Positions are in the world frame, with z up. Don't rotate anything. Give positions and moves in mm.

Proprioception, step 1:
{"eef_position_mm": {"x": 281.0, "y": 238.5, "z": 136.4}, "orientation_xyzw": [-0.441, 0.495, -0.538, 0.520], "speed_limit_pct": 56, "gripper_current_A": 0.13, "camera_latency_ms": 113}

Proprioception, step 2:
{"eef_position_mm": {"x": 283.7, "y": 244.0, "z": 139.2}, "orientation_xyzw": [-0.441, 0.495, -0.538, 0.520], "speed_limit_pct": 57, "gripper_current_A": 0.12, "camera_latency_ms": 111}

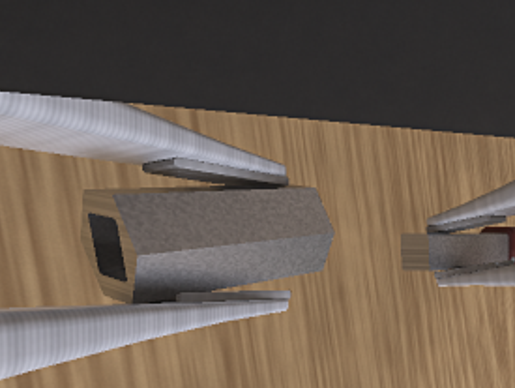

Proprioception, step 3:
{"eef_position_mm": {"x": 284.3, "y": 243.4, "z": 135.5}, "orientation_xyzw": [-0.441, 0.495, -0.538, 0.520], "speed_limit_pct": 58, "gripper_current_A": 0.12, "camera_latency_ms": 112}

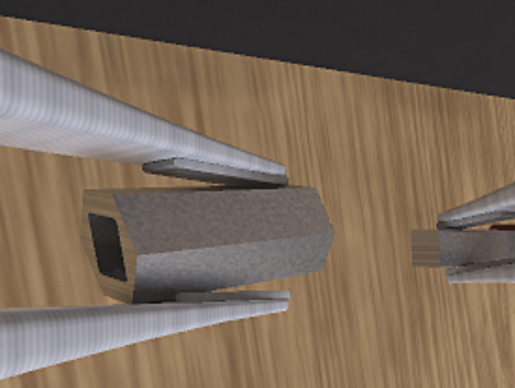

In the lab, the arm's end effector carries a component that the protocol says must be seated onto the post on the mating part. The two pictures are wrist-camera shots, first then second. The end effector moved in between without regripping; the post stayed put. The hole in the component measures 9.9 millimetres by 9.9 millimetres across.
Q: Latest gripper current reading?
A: 0.12 A

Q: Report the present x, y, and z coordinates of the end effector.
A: {"x": 284.3, "y": 243.4, "z": 135.5}

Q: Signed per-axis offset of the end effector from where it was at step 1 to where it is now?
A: {"x": 3.3, "y": 4.9, "z": -0.9}
